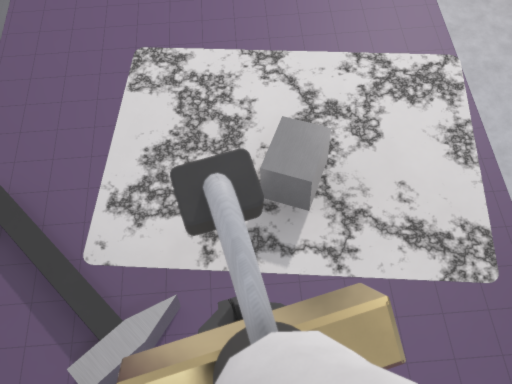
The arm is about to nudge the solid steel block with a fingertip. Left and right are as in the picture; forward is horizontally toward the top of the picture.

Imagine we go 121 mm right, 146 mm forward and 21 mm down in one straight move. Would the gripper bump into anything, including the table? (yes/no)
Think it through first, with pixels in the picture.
Path of the gripper's tip: [233, 312] to [364, 174]
Height above the table: 116 mm to 94 mm
Nothing is in the way.
Answer: no
